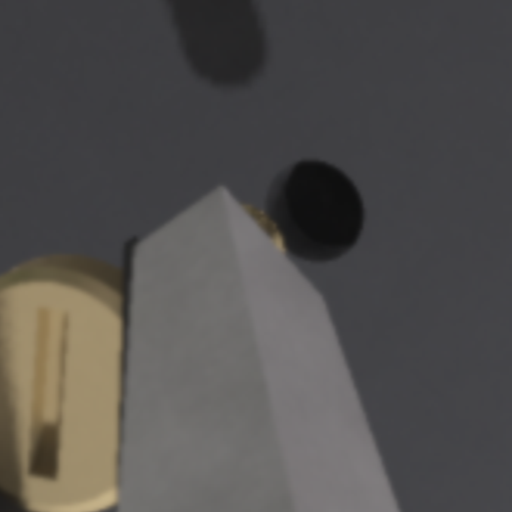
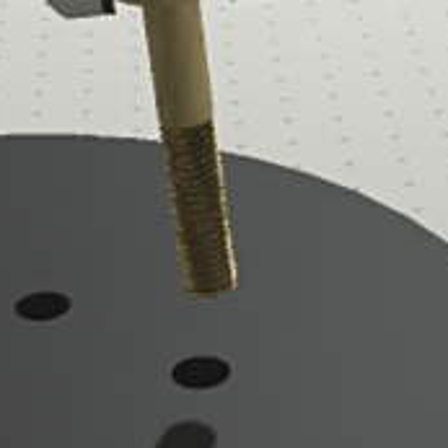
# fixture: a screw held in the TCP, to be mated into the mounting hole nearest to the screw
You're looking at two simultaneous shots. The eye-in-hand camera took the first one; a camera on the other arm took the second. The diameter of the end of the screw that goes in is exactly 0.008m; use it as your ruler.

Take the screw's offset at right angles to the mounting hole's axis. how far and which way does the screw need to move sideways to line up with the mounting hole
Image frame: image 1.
2 mm right
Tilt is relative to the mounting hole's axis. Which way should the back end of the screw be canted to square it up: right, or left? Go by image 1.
It should be canted left.
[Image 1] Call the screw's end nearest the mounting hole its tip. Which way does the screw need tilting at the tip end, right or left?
Right
